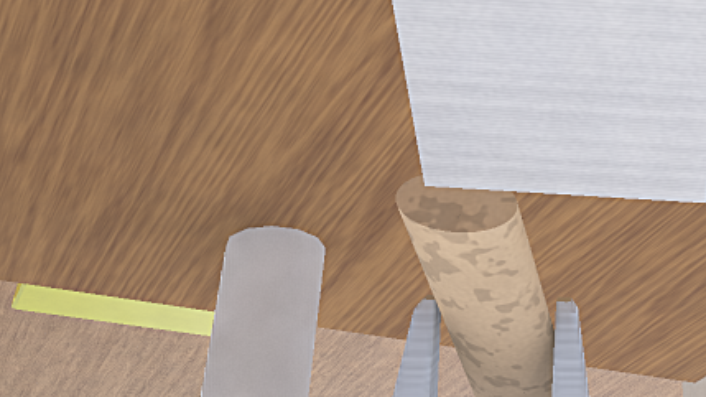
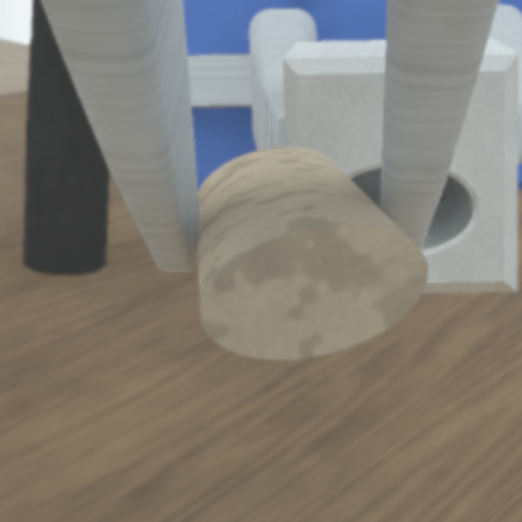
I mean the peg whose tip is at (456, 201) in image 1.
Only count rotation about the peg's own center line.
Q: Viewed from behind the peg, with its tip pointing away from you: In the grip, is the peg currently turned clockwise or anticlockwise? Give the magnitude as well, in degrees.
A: Anticlockwise, 15.2°

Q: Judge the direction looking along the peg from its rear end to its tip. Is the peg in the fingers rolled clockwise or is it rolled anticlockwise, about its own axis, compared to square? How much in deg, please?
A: Anticlockwise, 15.2°
